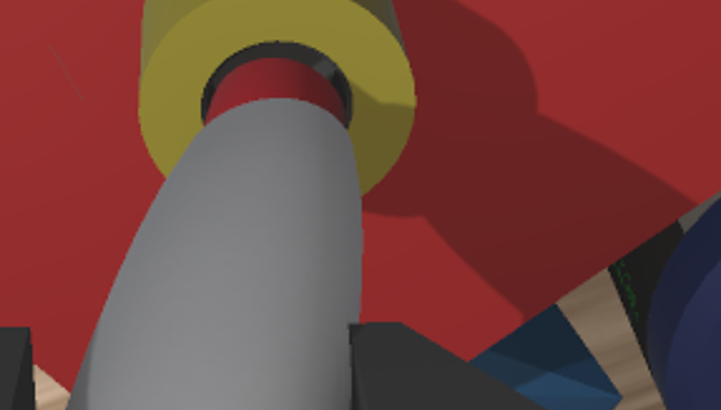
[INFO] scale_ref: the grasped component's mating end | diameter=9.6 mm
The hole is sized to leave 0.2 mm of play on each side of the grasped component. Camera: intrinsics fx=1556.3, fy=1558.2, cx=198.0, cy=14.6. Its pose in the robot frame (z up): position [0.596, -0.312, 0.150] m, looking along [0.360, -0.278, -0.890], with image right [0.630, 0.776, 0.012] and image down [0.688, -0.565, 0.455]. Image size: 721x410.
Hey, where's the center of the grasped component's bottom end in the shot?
x=278, y=115

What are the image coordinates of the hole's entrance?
x=277, y=108

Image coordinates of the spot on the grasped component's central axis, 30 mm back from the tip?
x=210, y=394

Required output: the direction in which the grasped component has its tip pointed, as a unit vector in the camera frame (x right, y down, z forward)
[0.17, -0.44, 0.88]

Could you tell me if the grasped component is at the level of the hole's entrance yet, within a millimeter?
yes

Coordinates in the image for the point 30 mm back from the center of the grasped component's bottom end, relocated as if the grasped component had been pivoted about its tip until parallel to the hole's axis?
x=311, y=402

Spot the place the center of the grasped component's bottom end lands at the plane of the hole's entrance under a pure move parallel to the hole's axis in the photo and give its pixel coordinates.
x=277, y=108

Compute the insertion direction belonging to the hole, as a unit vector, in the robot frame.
[0.00, 0.00, -1.00]

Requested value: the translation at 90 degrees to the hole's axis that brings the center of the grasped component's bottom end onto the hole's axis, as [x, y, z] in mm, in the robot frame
[0.0, -0.1, 0.0]

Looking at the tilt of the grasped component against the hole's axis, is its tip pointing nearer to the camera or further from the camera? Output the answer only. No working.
further

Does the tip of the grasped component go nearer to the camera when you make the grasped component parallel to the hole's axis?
yes

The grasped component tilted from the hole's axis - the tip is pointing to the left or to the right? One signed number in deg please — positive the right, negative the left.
10
